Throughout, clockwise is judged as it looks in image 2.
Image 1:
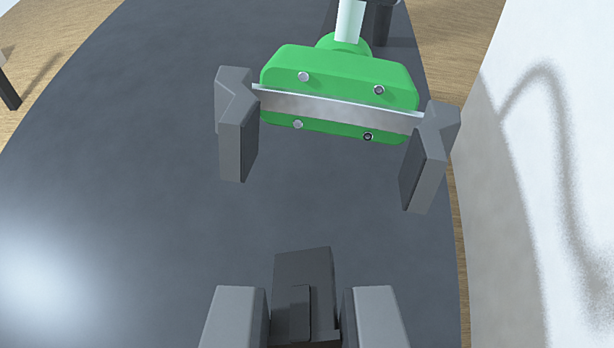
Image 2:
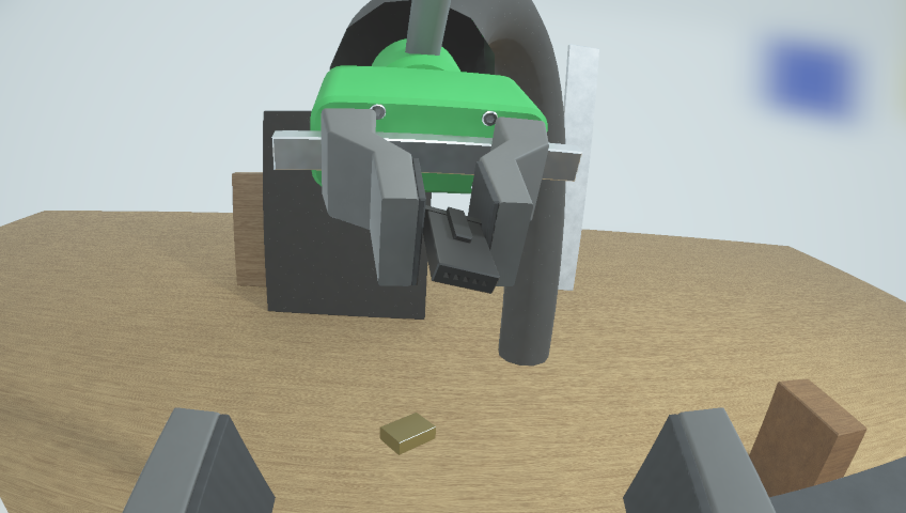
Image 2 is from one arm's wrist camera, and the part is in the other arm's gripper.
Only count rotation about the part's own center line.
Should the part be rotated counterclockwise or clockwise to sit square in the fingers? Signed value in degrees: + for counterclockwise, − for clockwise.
14
